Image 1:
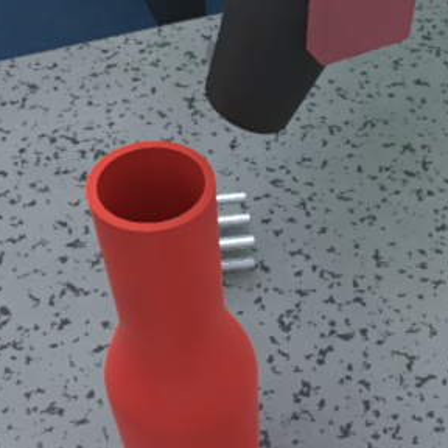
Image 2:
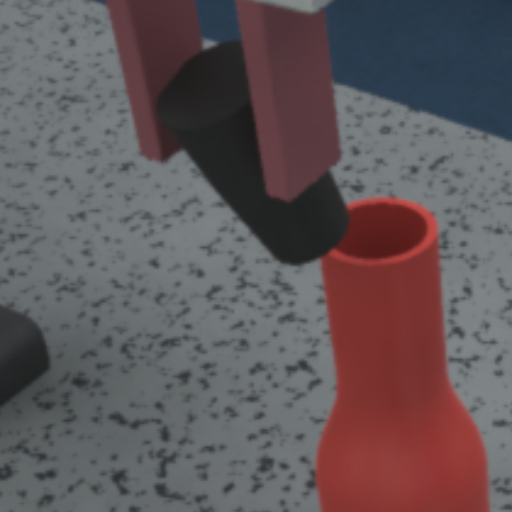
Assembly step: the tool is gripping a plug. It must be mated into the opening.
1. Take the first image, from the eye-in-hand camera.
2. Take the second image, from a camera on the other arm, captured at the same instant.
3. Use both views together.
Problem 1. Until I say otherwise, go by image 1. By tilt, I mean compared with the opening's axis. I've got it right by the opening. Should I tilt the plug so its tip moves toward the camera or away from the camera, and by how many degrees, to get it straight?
Tip toward the camera, 3°
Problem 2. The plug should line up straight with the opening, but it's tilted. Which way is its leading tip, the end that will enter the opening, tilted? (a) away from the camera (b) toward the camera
a
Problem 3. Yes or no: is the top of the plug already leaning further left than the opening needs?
no
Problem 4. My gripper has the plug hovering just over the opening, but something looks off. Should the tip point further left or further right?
Further right.
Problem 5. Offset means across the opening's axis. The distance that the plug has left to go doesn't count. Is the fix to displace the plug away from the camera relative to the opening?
No
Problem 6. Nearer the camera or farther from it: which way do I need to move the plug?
Nearer the camera.
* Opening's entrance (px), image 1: (150, 183)
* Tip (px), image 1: (248, 101)
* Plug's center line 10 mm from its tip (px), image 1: (270, 51)
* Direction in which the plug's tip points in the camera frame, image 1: [-0.37, 0.50, 0.79]
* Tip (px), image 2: (309, 231)
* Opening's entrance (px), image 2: (377, 230)
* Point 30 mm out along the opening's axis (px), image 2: (362, 86)
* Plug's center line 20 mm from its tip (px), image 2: (256, 149)
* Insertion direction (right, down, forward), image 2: [0.02, 0.75, 0.66]
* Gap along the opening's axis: 11.0 mm
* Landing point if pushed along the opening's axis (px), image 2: (316, 282)
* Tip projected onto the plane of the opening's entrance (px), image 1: (249, 152)
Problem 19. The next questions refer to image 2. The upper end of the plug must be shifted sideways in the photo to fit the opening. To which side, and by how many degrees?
Right, 19°
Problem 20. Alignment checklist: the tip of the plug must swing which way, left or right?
left
